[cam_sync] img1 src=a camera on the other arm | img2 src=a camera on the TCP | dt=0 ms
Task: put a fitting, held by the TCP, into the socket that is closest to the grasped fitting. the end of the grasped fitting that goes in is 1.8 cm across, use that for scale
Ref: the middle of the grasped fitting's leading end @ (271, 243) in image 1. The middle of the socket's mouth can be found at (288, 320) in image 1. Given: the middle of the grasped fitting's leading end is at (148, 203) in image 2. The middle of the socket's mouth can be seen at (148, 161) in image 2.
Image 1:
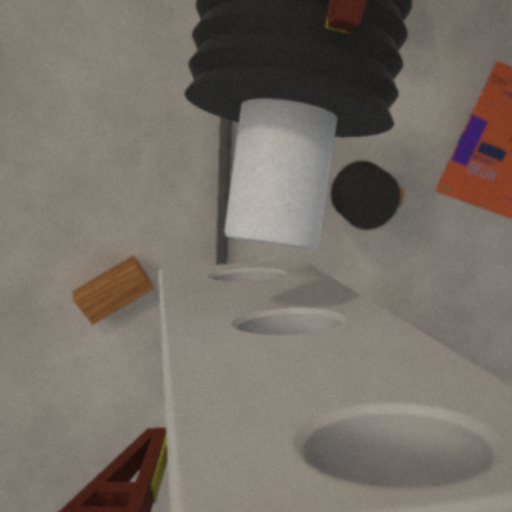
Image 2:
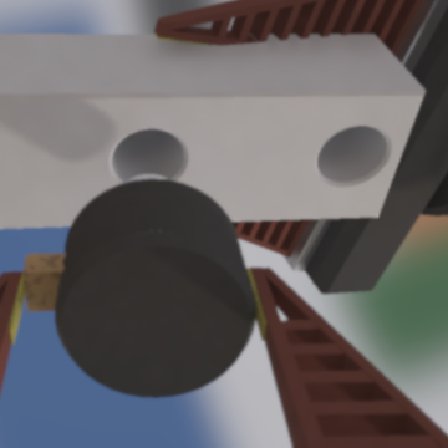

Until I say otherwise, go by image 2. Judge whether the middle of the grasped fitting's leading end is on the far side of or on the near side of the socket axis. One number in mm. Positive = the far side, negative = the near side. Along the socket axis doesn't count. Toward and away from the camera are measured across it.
2.0
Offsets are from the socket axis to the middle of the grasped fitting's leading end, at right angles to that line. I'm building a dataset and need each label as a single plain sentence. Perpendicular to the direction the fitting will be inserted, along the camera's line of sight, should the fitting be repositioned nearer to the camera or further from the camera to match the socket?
It should be repositioned nearer to the camera.
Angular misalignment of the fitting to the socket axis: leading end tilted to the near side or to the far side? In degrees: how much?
13 degrees to the far side
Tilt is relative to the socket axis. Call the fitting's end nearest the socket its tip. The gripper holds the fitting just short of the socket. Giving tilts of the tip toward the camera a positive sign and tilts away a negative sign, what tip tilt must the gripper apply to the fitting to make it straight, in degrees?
+13°
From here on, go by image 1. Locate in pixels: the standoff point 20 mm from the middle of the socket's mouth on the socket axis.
(284, 215)
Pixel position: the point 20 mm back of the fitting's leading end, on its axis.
(286, 136)
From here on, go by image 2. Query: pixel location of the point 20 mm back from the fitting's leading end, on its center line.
(151, 246)
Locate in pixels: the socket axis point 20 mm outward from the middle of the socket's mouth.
(158, 209)
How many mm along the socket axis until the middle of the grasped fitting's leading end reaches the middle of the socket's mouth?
14.9 mm
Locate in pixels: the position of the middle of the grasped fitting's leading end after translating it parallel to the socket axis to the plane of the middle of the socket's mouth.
(141, 168)
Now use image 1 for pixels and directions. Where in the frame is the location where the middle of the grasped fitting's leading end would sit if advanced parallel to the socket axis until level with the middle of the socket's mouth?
(274, 319)
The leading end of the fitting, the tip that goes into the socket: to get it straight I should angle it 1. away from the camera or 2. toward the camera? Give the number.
1
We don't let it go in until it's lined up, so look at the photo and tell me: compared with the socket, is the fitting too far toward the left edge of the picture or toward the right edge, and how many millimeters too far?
Toward the left edge, 2.7 mm
